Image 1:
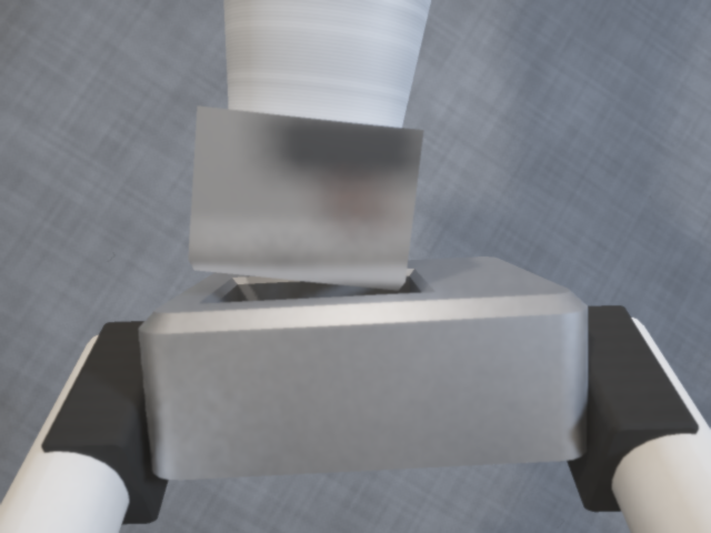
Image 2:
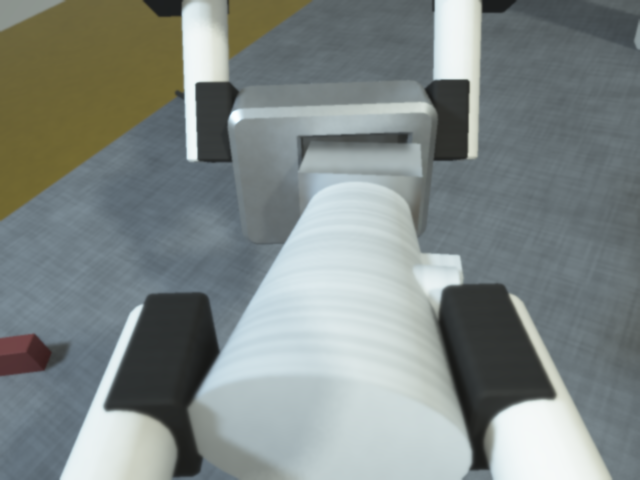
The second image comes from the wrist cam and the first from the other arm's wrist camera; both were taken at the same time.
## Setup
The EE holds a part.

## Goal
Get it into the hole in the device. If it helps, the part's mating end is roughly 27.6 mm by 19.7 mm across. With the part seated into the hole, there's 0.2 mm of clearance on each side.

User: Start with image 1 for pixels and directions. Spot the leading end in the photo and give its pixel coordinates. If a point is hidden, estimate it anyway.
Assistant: [302, 267]
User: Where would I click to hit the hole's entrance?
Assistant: [320, 283]
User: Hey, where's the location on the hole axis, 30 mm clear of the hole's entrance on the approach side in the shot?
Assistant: [308, 70]
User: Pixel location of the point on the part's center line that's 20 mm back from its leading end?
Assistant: [315, 126]
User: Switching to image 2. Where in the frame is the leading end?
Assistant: [364, 175]
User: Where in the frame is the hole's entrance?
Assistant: [354, 172]
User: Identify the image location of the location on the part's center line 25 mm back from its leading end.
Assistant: [356, 223]
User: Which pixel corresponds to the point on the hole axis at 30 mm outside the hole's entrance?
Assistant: [363, 234]
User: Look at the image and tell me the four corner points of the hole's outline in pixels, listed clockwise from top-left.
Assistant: [300, 139], [408, 135], [403, 202], [304, 205]
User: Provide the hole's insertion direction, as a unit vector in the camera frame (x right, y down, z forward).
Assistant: [0.00, -0.56, 0.83]
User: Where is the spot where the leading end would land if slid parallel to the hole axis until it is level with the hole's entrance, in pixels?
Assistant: [363, 171]
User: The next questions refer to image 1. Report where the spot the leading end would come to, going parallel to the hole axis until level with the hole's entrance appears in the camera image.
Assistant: [303, 284]
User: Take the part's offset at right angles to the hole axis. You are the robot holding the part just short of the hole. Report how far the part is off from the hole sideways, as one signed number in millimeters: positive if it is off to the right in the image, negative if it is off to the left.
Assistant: -3 mm
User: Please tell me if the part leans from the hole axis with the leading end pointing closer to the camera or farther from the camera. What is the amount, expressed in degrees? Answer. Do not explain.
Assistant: 3 degrees farther
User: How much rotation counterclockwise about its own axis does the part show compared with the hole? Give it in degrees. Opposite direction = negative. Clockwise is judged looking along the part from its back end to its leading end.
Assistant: 0
